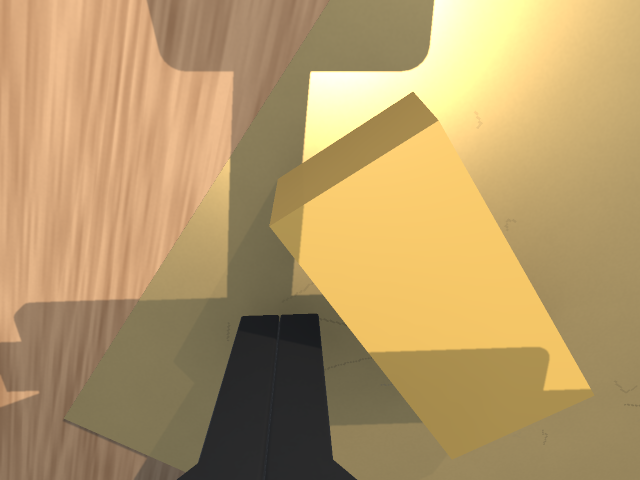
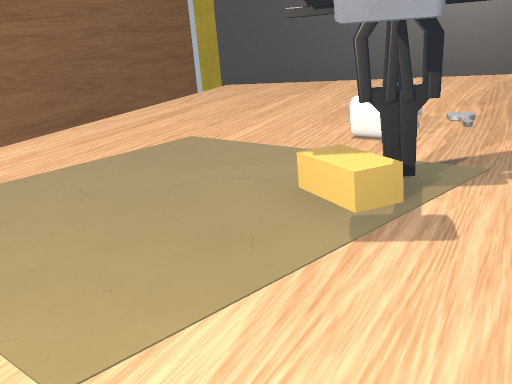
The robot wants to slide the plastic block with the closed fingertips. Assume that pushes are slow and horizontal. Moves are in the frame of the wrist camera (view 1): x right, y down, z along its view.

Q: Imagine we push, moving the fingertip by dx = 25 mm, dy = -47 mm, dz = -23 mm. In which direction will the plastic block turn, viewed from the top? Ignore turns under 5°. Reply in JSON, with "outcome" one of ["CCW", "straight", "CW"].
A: {"outcome": "CW"}

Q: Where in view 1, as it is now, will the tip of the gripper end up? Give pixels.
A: (402, 138)

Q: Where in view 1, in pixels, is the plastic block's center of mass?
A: (433, 285)

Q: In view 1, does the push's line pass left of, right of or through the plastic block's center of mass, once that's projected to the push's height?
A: Left of it

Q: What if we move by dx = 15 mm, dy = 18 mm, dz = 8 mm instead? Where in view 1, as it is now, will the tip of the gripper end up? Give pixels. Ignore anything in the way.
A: (345, 418)
